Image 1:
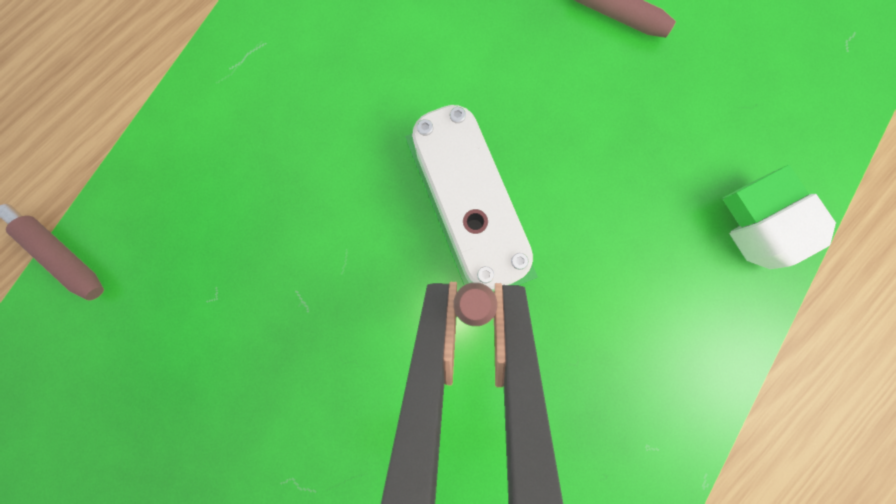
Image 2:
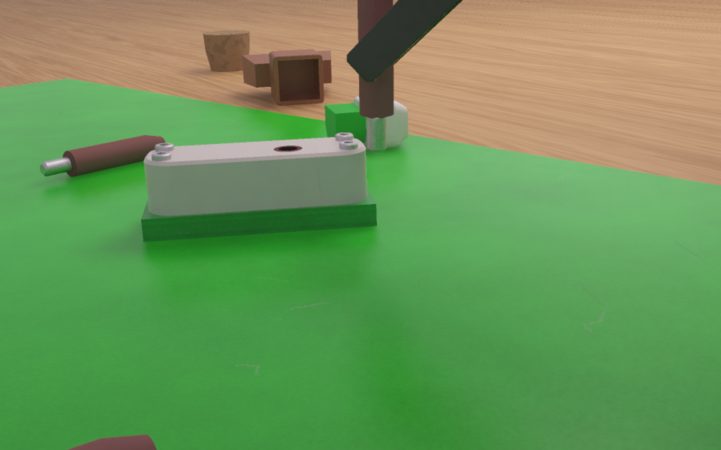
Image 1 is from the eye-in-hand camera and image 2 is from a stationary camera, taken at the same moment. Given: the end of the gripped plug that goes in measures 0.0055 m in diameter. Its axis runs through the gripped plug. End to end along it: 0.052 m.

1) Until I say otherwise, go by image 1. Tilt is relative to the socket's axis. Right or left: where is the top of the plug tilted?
left
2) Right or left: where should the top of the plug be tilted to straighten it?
right
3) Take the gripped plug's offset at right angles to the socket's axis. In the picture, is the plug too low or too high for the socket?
It's too low in the picture.
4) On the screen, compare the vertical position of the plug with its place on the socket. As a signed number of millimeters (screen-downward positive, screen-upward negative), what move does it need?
-27.7 mm
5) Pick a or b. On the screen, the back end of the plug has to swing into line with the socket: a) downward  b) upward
b
